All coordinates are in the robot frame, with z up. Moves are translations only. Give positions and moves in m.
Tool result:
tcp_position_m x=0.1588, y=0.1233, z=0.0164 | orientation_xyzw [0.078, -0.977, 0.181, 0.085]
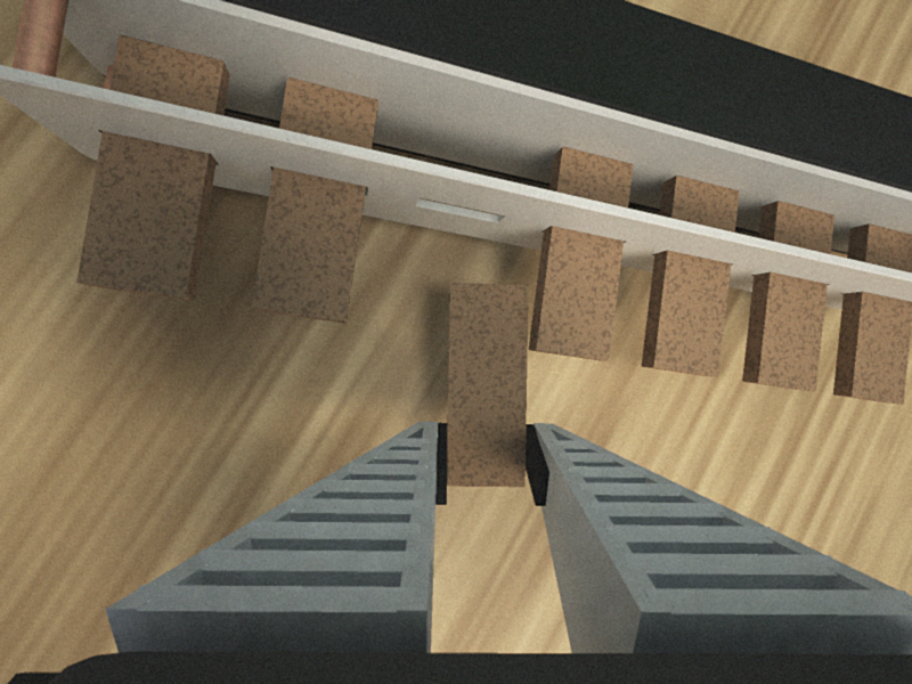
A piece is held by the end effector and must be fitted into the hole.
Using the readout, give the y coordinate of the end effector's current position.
0.1233
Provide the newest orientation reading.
[0.078, -0.977, 0.181, 0.085]
